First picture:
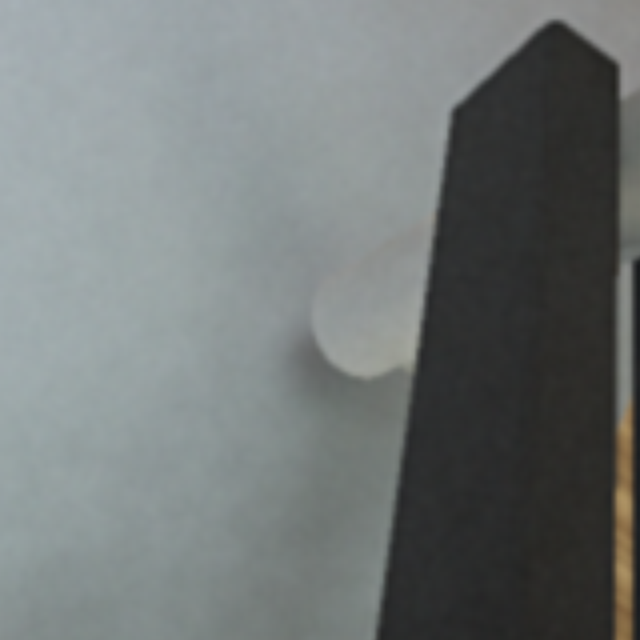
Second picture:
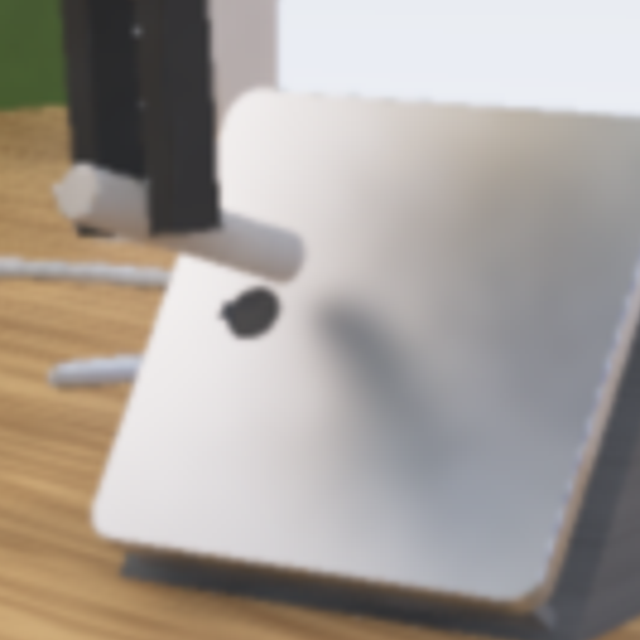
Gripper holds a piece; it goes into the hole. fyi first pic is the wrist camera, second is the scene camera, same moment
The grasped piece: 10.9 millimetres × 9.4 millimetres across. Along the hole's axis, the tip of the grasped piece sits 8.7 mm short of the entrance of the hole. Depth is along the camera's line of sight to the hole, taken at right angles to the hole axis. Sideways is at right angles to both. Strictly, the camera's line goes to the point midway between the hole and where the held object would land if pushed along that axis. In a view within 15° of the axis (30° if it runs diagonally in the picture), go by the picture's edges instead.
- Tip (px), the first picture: [356, 325]
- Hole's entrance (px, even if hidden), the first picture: [451, 311]
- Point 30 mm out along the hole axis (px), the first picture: [555, 237]
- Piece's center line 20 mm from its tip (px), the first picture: [497, 245]
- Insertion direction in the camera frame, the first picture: [-0.39, 0.32, 0.86]
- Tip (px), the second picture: [287, 258]
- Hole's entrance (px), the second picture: [253, 313]
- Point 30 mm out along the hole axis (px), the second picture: [183, 234]
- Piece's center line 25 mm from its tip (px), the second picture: [190, 227]
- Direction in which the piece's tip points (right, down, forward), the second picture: [0.73, 0.08, 0.68]
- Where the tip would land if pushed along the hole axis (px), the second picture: [306, 280]
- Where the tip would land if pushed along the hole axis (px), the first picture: [334, 342]

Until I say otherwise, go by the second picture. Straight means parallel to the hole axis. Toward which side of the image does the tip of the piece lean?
Right

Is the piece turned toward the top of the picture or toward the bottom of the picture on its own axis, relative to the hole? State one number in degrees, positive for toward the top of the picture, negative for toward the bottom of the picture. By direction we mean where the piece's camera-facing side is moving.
-3
